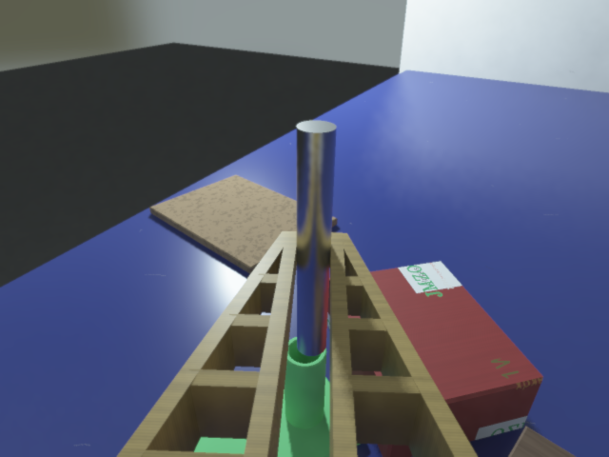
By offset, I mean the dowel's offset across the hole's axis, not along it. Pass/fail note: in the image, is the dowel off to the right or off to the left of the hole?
Off to the right
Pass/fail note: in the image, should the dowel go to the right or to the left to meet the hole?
To the left
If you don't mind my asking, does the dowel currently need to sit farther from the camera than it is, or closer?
farther
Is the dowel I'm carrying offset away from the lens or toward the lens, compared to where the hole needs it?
It's offset toward the lens.
